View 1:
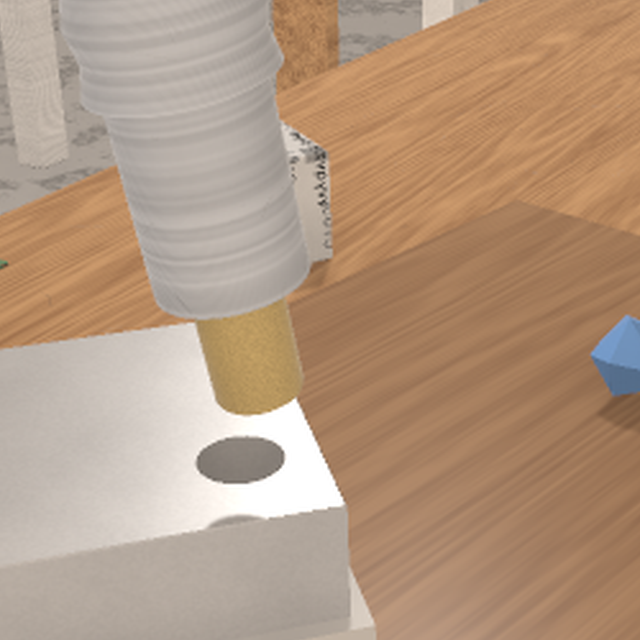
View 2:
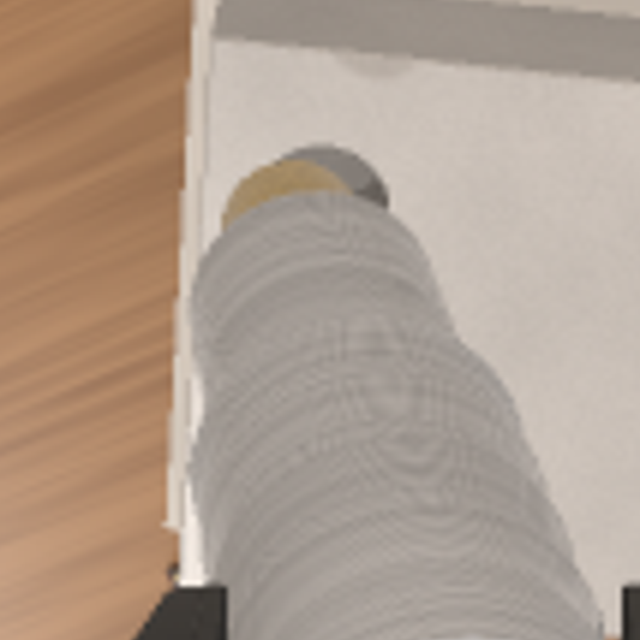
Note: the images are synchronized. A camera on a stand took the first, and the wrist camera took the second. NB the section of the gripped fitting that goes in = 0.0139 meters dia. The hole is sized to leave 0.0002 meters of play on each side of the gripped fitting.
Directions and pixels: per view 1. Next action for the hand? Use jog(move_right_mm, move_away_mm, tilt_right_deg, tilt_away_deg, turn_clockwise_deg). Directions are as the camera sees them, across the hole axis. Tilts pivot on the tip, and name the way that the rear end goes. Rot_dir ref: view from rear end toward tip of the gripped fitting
jog(-3.8, 3.9, 9, 3, 0)
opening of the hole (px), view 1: [240, 459]
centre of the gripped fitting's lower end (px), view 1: [260, 390]
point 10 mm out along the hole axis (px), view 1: [236, 404]
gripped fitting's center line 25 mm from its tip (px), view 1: [224, 246]
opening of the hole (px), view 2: [322, 208]
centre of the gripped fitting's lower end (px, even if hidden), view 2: [289, 222]
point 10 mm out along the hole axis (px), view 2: [318, 247]
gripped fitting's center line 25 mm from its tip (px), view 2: [320, 331]
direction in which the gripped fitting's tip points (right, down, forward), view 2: [-0.16, -0.56, 0.81]
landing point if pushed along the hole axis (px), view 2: [296, 167]
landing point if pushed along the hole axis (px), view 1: [265, 470]
